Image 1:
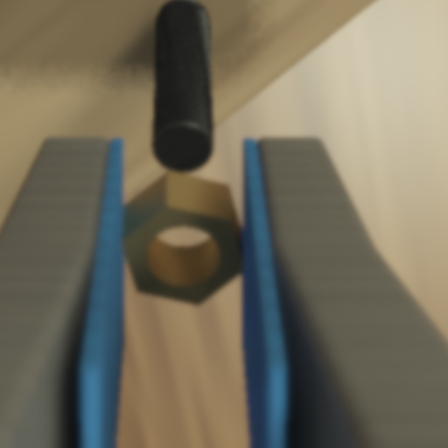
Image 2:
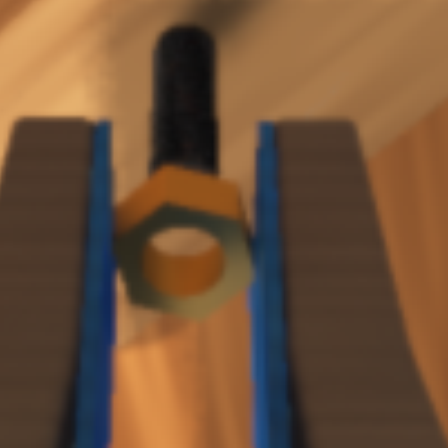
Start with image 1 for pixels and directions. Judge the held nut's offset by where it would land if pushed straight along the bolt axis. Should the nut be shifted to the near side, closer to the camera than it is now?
Yes
